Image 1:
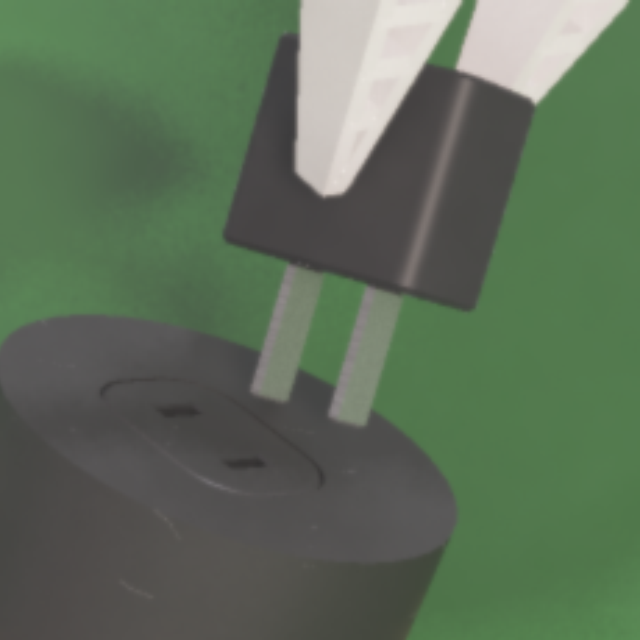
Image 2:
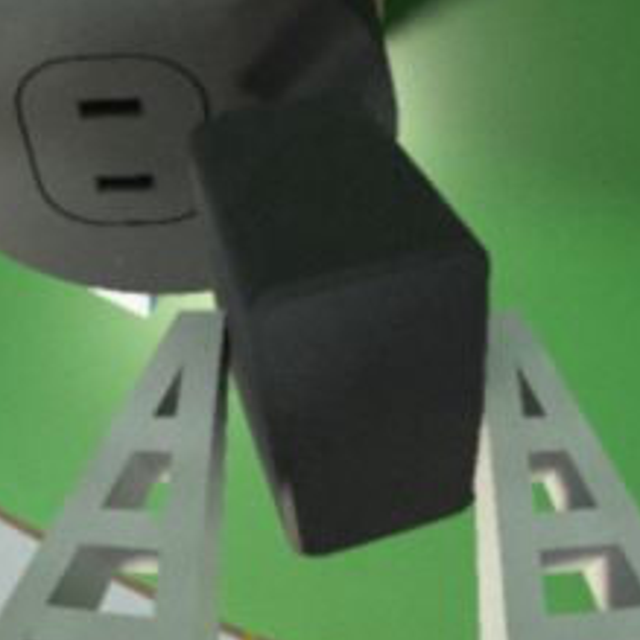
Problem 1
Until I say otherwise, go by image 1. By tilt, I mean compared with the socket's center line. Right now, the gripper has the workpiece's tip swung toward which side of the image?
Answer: Right
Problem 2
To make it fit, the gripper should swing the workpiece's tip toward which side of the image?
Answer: Left
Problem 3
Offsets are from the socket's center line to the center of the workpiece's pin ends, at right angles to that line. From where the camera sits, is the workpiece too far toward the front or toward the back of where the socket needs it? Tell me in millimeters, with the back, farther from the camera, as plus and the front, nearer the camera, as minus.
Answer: +12.6 mm
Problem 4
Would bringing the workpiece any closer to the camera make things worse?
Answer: No
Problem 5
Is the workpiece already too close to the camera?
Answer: No
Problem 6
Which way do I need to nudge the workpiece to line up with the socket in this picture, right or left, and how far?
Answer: Left, 9.9 mm
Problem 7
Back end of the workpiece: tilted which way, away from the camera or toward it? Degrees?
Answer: Away from the camera, 20°
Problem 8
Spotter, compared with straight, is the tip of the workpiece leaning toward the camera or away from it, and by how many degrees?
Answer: Toward the camera, 20°
